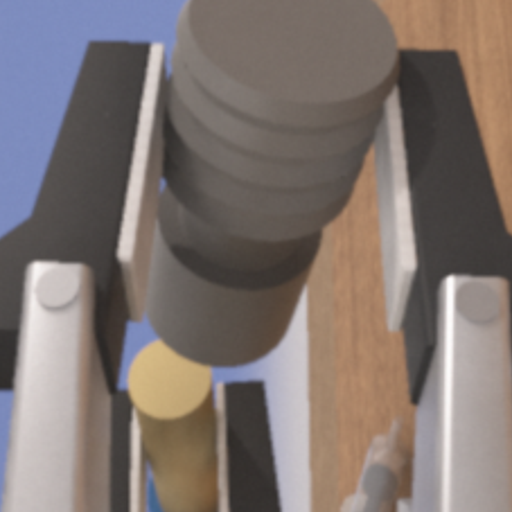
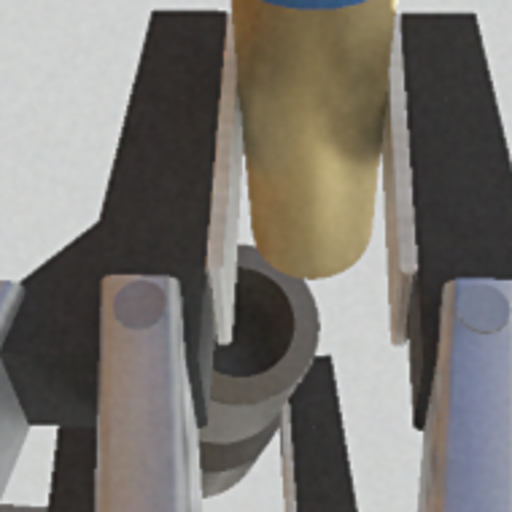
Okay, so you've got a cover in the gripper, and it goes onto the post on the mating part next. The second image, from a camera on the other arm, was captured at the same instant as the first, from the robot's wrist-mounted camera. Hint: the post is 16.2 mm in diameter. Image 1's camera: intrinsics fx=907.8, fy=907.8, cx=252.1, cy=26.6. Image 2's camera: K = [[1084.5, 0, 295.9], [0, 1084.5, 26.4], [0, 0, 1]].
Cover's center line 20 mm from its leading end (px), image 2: (221, 360)
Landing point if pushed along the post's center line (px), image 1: (227, 380)
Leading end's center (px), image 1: (218, 297)
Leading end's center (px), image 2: (239, 320)
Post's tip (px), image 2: (311, 222)
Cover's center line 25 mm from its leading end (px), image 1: (243, 206)
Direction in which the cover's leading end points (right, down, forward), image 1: [-0.18, 0.74, 0.65]
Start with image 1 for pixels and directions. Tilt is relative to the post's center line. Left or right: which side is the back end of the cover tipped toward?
Right
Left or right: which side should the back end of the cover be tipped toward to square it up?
Left
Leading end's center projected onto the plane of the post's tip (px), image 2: (228, 231)
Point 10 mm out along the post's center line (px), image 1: (164, 352)
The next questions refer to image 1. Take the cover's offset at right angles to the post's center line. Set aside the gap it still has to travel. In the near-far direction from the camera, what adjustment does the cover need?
Move it farther from the camera.
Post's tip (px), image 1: (169, 376)
